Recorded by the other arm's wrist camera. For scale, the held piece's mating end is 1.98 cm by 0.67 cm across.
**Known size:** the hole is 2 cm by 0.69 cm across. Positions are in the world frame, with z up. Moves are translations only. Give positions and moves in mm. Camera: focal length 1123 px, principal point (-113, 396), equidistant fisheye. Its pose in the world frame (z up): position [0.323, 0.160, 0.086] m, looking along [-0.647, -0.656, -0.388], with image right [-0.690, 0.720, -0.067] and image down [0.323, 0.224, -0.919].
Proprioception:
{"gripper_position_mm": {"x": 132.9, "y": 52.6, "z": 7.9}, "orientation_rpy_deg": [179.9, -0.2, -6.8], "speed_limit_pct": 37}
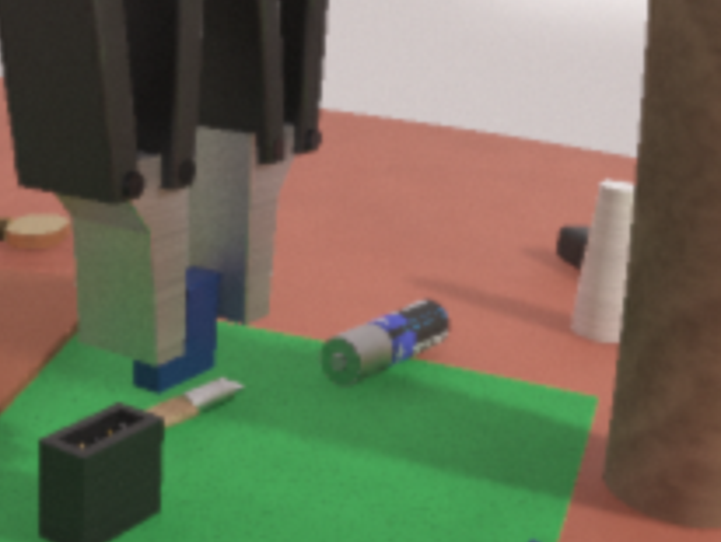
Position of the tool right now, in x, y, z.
{"x": 132.9, "y": 52.6, "z": 7.9}
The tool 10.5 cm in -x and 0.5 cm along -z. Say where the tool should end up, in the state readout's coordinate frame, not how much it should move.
{"x": 27.9, "y": 52.6, "z": 2.9}
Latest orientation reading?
[179.9, -0.2, -6.8]
